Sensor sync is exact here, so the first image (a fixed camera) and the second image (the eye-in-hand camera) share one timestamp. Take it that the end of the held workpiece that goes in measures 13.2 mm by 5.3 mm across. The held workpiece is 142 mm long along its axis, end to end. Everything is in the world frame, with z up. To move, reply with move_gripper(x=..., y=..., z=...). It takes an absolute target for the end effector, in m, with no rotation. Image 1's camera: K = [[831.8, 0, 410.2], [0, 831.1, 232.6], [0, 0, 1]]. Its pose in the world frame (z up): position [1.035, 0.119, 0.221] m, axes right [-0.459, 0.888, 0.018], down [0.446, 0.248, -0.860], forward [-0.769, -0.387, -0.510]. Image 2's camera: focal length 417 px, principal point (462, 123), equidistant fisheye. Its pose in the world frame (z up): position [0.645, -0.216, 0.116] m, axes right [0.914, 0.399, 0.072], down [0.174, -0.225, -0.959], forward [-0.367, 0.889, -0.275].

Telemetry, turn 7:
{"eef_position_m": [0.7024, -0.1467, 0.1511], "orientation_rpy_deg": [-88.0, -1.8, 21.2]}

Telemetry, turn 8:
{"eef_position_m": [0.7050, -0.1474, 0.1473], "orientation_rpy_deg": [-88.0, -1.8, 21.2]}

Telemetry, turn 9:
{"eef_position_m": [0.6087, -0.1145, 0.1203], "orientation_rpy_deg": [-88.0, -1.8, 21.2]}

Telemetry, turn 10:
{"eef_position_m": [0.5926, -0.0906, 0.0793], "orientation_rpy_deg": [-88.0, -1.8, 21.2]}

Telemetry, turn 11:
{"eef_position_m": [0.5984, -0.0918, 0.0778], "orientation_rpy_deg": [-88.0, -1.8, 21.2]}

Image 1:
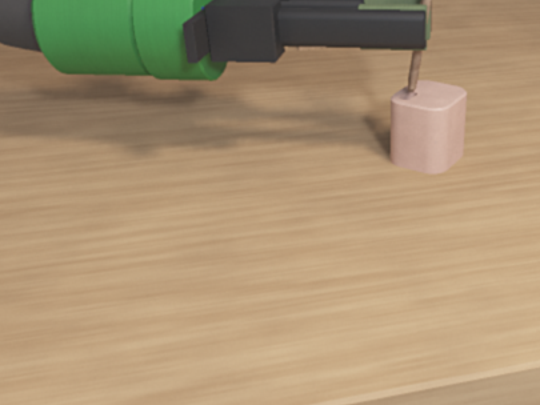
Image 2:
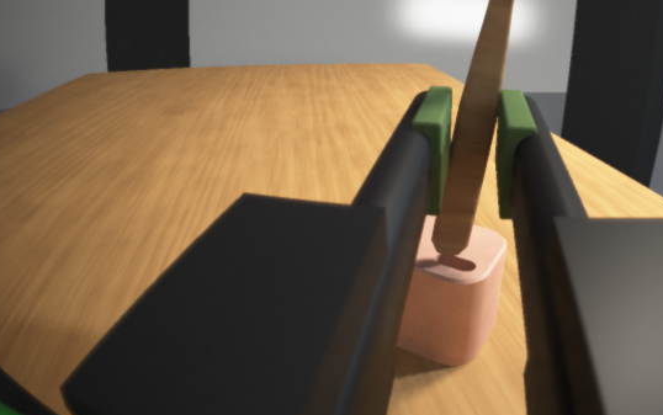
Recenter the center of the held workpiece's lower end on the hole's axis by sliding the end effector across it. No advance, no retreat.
move_gripper(x=0.6017, y=-0.0919, z=0.0778)

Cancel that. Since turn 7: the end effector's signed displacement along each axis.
[-0.1040, 0.0549, -0.0733]

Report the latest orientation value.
[-88.0, -1.8, 21.2]

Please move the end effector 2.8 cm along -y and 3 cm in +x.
move_gripper(x=0.6284, y=-0.1198, z=0.0778)
